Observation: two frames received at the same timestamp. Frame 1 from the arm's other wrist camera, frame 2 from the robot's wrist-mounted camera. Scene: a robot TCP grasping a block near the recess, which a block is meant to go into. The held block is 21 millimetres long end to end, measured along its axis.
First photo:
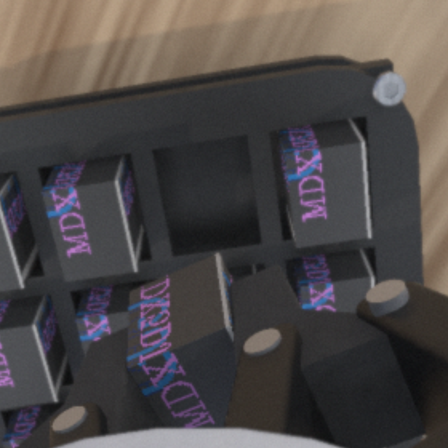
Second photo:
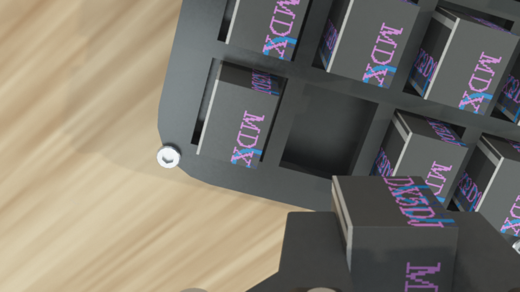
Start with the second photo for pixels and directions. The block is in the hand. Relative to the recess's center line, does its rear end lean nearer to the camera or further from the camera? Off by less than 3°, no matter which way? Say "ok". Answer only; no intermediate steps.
nearer
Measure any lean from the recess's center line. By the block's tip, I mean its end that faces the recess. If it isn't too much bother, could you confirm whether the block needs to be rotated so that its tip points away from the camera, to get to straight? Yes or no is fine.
No
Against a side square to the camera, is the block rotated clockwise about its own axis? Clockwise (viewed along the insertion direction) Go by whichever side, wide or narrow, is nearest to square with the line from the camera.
yes
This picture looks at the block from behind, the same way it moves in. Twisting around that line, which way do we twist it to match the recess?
Clockwise.
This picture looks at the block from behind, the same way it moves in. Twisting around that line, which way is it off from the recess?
Counterclockwise.
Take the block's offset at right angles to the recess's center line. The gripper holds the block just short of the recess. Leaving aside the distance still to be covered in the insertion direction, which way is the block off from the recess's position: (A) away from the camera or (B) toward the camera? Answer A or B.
B
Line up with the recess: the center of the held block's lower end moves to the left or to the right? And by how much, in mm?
left, 3.2 mm
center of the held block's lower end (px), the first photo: [200, 320]
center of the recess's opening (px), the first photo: [208, 198]
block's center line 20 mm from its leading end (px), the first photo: [208, 396]
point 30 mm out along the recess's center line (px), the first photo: [209, 253]
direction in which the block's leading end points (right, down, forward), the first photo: [-0.06, -0.56, 0.83]
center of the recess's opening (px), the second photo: [327, 135]
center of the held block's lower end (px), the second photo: [373, 227]
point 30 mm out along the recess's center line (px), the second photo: [343, 188]
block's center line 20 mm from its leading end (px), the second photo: [397, 286]
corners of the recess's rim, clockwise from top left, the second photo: [305, 83], [379, 103], [348, 184], [278, 166]
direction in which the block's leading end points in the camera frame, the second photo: [0.02, -0.29, 0.96]
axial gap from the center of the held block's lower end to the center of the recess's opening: 49.8 mm
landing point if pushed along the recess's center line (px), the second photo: [338, 127]
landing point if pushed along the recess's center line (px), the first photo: [201, 212]
